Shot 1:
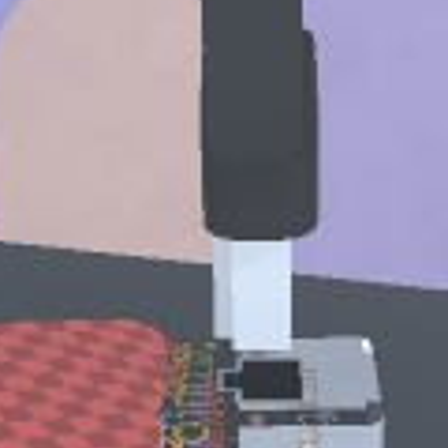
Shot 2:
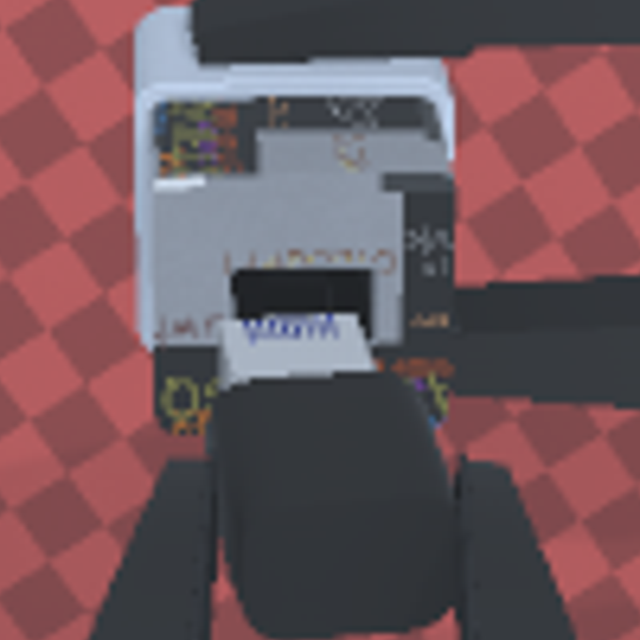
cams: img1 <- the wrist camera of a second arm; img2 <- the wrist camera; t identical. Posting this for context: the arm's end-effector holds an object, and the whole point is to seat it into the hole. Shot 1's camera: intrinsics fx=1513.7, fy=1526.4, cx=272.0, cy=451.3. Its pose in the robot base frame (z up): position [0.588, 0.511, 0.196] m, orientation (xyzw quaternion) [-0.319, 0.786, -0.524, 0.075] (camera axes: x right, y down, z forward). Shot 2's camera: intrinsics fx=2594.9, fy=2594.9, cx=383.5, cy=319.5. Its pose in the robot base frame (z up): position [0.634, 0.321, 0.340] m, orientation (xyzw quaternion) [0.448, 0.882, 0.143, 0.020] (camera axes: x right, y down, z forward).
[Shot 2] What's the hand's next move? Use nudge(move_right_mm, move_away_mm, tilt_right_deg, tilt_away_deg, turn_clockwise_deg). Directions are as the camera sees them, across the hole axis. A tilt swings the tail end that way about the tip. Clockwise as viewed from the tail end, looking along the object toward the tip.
nudge(1.8, -0.8, -6, 0, 0)
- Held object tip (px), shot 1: (262, 329)
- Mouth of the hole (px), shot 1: (271, 379)
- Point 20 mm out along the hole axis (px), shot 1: (268, 217)
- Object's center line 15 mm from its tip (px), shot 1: (260, 211)
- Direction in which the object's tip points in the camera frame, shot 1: [0.01, 0.85, 0.53]
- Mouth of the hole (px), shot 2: (303, 306)
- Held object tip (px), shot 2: (286, 349)
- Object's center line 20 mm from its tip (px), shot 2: (323, 472)
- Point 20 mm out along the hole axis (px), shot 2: (316, 425)
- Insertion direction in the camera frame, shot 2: [-0.08, -0.48, 0.87]
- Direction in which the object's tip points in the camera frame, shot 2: [-0.18, -0.47, 0.86]
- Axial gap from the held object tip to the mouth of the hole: 5.8 mm
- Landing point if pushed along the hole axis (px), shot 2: (283, 316)
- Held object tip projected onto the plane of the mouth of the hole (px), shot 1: (262, 374)
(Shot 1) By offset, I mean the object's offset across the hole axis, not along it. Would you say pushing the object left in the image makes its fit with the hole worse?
Yes
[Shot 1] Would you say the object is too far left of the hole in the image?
Yes
